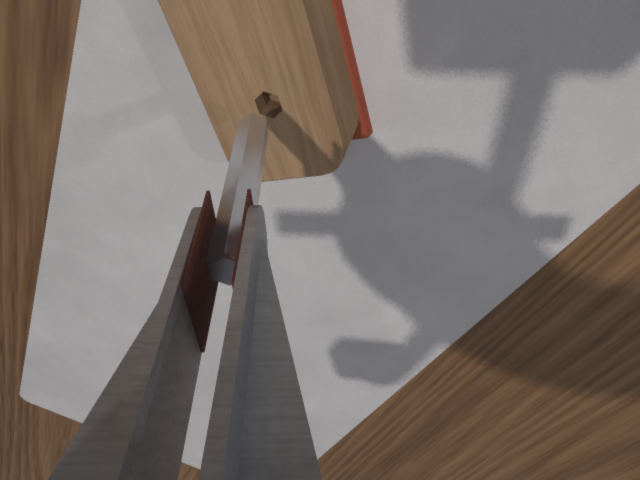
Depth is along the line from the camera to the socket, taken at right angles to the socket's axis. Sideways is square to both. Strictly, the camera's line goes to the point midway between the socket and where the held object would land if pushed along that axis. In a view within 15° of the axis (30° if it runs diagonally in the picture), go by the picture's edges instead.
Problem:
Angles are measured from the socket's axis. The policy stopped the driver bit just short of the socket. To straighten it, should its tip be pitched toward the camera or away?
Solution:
Its tip should be pitched toward the camera.
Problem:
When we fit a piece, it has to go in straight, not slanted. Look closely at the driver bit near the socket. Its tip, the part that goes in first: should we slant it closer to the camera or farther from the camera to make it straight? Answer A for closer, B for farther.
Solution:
A
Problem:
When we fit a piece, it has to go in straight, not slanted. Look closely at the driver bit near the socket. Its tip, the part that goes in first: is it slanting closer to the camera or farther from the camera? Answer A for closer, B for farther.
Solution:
B
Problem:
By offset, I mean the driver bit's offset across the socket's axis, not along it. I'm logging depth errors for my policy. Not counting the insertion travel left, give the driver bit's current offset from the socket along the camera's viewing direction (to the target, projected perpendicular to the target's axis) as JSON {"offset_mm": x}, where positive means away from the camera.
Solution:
{"offset_mm": -1.9}
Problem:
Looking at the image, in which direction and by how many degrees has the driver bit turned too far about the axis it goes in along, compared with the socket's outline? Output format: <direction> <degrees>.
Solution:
clockwise 14
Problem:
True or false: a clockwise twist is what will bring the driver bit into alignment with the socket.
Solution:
False
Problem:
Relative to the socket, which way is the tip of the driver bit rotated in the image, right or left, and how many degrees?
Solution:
Left, 12 degrees
